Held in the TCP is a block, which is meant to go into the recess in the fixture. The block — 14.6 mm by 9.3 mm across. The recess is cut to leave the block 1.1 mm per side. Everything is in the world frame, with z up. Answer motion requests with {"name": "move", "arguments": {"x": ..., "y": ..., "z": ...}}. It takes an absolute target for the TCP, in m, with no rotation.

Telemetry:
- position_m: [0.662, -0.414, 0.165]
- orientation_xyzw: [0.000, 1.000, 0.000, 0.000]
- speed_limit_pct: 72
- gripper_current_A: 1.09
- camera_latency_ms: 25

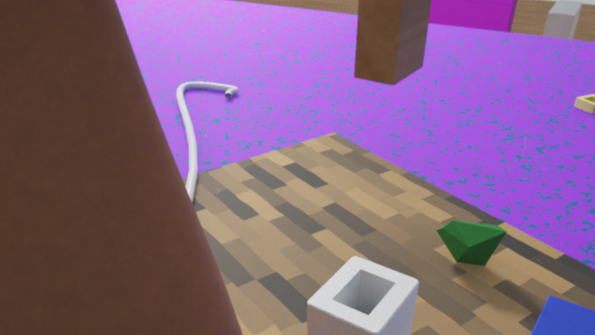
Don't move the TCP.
{"name": "move", "arguments": {"x": 0.662, "y": -0.414, "z": 0.165}}

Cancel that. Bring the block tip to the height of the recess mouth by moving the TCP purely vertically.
{"name": "move", "arguments": {"x": 0.662, "y": -0.414, "z": 0.102}}
